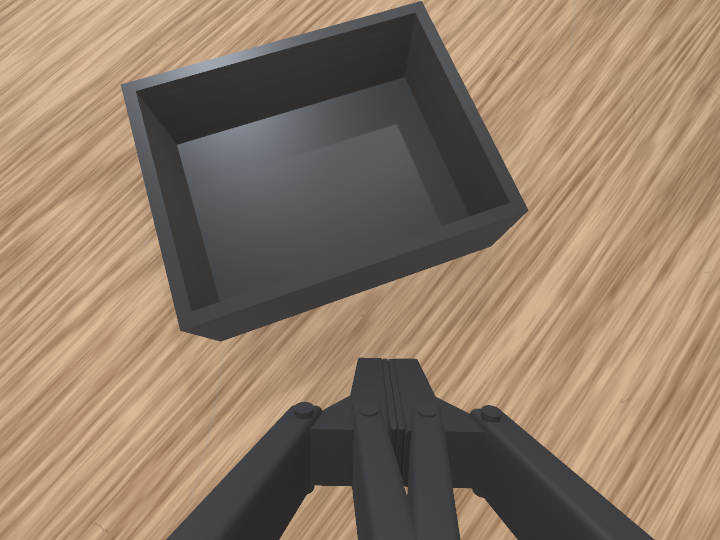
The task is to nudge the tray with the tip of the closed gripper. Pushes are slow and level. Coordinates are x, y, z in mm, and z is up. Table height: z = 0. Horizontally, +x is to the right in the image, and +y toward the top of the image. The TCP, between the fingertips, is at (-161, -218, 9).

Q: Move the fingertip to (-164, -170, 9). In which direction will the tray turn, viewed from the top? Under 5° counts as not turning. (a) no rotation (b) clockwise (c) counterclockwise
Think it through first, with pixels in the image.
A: The push goes from (386, 380) to (376, 234).
In the image, it goes mostly up.
The center of mass is at (321, 178).
The push's line passes right of the center of mass.
Pushing up, right of the center of mass, turns it counterclockwise.
Answer: c
